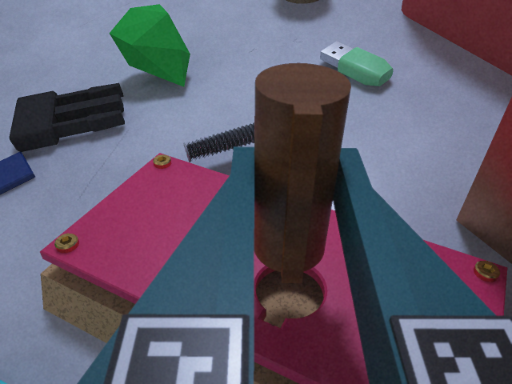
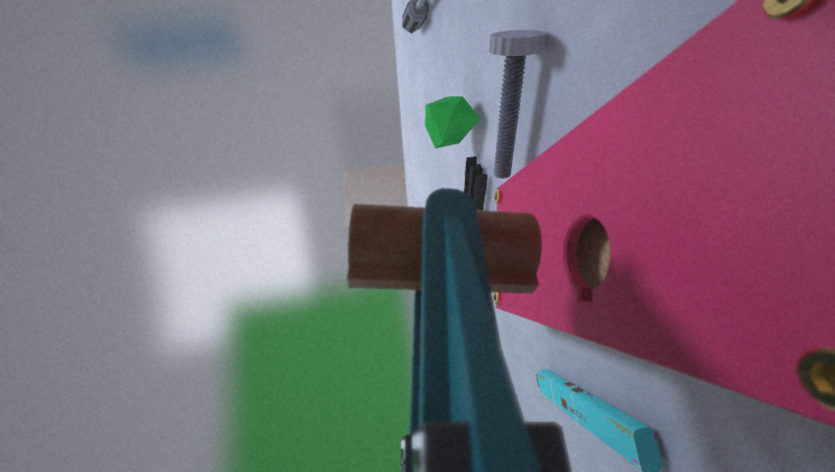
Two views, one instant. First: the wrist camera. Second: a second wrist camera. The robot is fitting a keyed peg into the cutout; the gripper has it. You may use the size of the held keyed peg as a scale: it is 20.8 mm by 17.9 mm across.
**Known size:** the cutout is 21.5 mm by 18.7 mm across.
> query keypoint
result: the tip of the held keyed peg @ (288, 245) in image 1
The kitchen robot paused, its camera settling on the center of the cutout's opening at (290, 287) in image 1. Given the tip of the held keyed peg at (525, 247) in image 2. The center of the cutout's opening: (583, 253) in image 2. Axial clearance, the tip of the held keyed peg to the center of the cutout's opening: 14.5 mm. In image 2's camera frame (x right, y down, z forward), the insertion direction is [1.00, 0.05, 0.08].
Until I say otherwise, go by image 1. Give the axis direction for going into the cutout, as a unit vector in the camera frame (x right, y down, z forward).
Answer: [-0.02, 0.78, 0.63]
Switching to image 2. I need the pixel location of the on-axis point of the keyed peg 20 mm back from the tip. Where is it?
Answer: (449, 244)
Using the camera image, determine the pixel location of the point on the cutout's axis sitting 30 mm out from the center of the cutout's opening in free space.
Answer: (468, 248)
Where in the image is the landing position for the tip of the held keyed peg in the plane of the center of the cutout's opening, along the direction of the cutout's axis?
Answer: (579, 249)
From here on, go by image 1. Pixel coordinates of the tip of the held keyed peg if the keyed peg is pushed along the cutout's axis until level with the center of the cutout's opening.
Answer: (285, 282)
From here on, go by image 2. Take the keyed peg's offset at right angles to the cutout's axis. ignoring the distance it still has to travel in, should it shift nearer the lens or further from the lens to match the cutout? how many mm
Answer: nearer the lens, 1.8 mm
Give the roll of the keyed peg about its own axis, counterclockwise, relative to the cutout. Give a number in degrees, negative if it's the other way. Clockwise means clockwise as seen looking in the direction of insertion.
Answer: 27
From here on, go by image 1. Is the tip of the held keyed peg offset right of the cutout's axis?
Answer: No
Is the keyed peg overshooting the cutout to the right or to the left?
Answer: left
